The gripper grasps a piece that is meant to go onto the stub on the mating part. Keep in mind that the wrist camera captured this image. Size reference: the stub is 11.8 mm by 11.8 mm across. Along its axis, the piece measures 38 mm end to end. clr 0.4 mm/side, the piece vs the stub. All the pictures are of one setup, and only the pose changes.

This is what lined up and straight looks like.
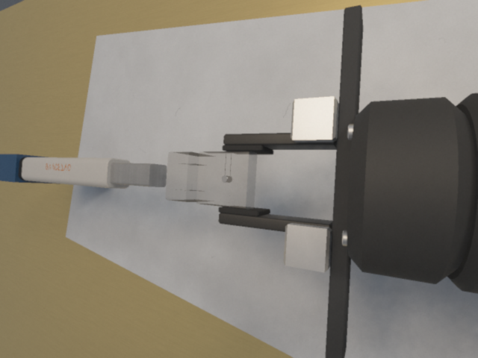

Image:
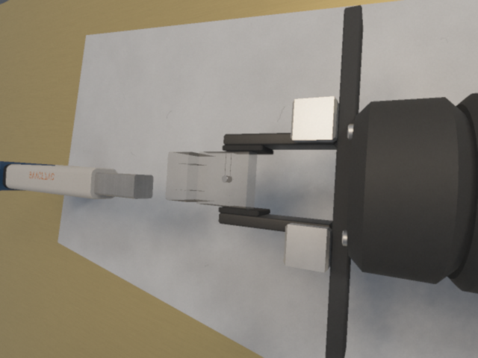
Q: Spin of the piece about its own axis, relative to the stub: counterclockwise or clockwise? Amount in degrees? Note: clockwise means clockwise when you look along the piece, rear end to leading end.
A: clockwise, 1°
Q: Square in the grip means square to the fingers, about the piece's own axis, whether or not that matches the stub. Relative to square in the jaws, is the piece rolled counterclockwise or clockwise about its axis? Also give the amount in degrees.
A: 0°
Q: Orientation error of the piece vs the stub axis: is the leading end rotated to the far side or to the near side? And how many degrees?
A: 0°
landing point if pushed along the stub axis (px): (158, 175)

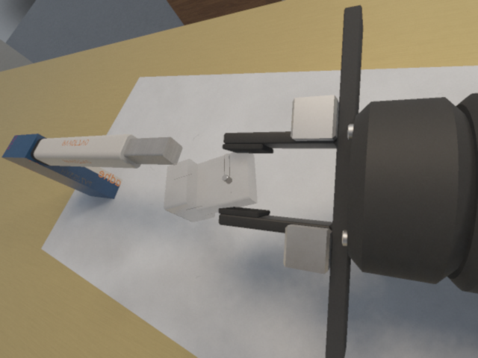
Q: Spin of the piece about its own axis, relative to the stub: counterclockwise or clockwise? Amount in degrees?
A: counterclockwise, 2°
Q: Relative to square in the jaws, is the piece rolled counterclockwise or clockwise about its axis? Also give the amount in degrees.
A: clockwise, 21°
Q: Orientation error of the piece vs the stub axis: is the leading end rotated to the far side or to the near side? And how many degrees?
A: near side, 5°
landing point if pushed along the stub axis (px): (157, 192)

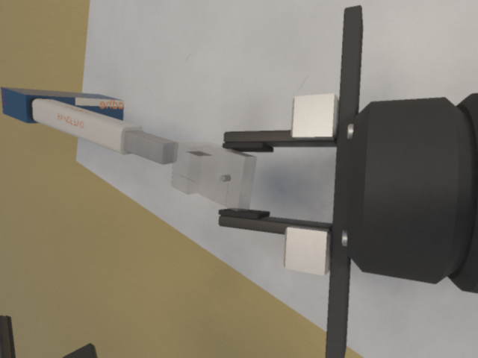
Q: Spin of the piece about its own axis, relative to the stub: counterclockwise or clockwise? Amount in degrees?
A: clockwise, 1°
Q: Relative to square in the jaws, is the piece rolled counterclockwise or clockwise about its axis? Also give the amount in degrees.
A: counterclockwise, 9°
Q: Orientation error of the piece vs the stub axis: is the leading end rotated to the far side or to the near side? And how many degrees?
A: far side, 13°
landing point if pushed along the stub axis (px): (163, 154)

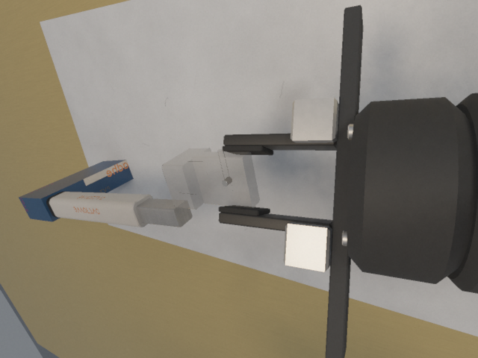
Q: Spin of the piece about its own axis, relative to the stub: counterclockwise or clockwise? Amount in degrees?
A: counterclockwise, 2°
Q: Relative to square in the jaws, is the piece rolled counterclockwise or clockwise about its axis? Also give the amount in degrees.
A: counterclockwise, 29°
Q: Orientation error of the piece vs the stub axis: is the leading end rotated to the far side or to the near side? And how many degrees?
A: near side, 1°
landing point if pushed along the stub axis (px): (163, 177)

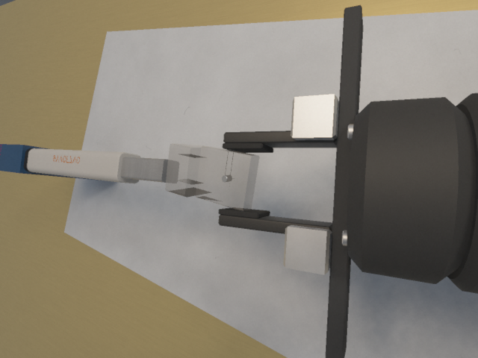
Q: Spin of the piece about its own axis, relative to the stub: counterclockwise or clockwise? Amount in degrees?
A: counterclockwise, 9°
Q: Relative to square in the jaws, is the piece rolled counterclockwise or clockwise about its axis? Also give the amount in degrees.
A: counterclockwise, 7°
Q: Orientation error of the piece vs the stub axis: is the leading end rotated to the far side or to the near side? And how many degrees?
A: 0°
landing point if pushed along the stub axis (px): (167, 165)
